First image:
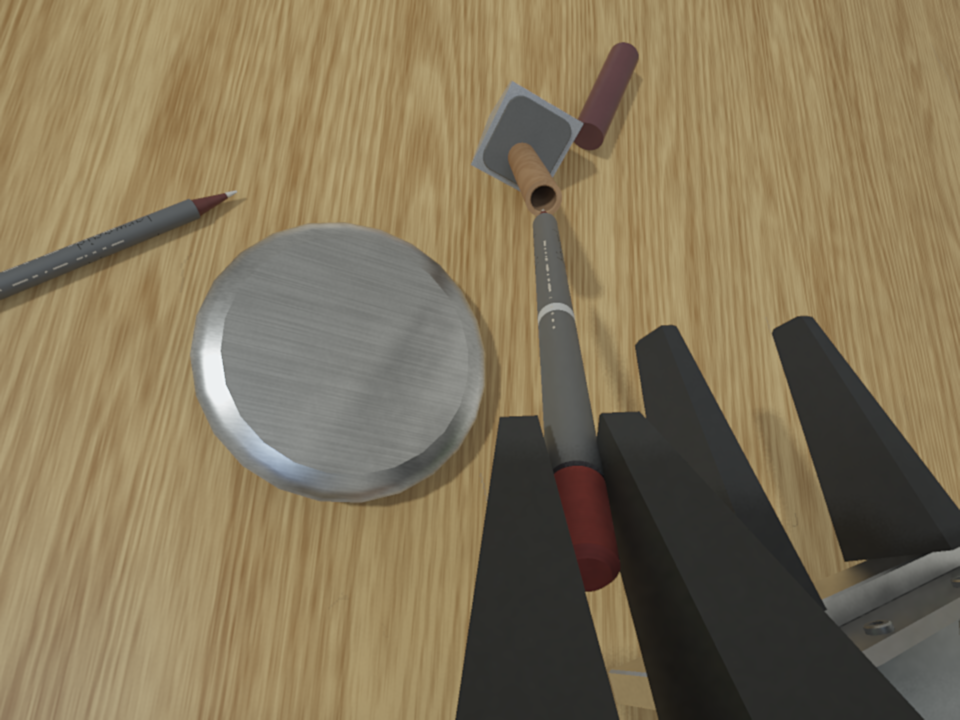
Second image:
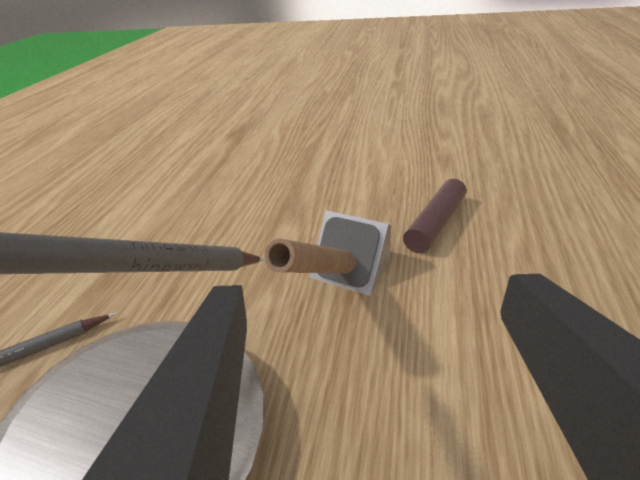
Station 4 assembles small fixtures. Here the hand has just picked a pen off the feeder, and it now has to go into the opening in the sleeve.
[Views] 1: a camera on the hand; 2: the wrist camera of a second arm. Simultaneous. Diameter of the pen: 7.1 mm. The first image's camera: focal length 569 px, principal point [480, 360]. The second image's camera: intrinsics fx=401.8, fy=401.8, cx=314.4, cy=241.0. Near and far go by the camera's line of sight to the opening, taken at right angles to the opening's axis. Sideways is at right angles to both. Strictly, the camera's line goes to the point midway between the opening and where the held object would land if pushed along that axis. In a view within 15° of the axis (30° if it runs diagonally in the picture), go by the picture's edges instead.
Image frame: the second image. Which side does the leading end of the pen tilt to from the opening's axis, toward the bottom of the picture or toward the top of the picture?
up
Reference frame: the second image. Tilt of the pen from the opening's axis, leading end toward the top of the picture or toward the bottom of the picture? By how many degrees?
2° up
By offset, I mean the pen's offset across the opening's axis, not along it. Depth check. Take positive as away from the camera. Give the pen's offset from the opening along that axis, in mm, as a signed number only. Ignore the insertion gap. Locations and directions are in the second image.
+0.7
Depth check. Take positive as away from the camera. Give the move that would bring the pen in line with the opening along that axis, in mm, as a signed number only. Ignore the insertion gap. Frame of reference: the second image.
-0.7
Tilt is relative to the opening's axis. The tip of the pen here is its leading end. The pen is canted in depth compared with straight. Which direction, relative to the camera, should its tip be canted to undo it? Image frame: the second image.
Away from the camera
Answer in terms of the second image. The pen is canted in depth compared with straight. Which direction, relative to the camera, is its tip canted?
Toward the camera
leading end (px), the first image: [543, 210]
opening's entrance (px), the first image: [543, 198]
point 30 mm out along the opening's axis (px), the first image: [558, 226]
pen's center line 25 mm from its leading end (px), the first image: [546, 235]
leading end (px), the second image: [265, 259]
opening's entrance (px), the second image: [279, 255]
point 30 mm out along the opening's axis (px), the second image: [228, 250]
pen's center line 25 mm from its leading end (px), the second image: [212, 258]
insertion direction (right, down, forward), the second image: [0.39, 0.08, 0.92]
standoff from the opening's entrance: 8.3 mm
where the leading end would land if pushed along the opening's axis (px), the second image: [276, 260]
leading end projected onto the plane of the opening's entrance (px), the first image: [539, 203]
